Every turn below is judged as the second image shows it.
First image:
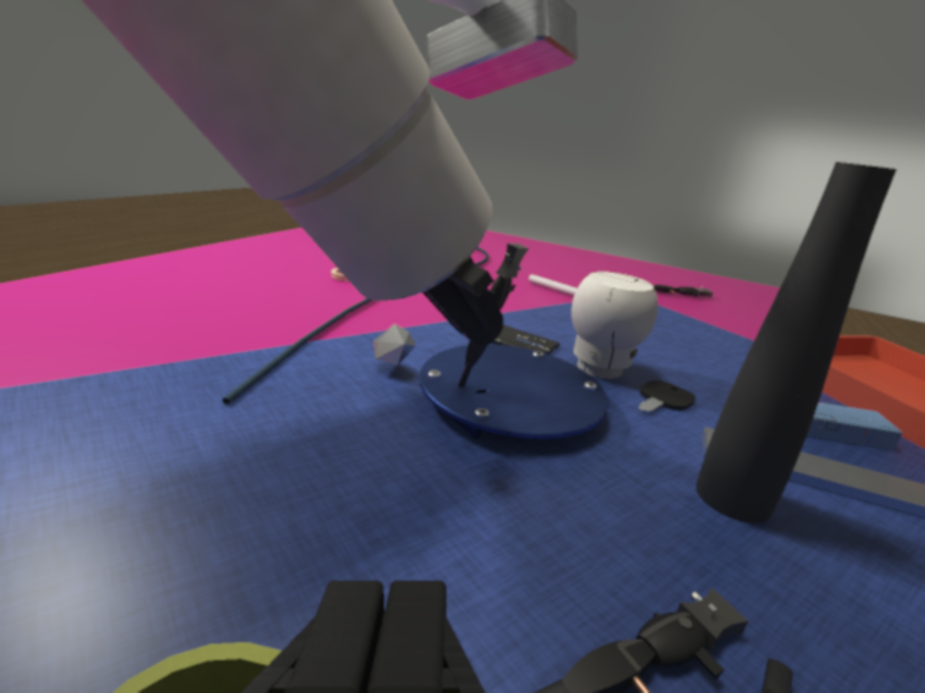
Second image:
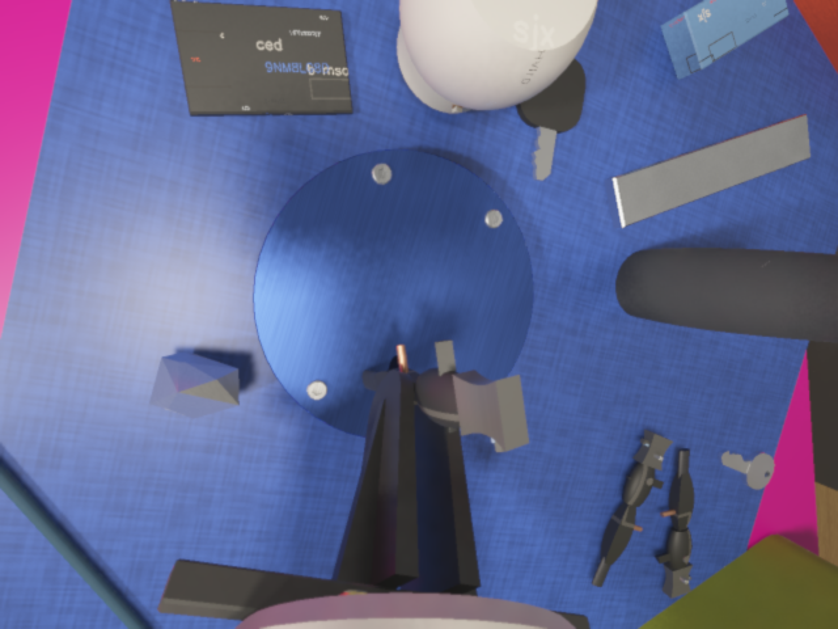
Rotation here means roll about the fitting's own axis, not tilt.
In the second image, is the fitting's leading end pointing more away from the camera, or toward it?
away
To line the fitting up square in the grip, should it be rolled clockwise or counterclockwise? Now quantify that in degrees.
clockwise, 28°
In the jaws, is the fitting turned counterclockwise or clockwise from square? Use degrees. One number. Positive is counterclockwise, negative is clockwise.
+28
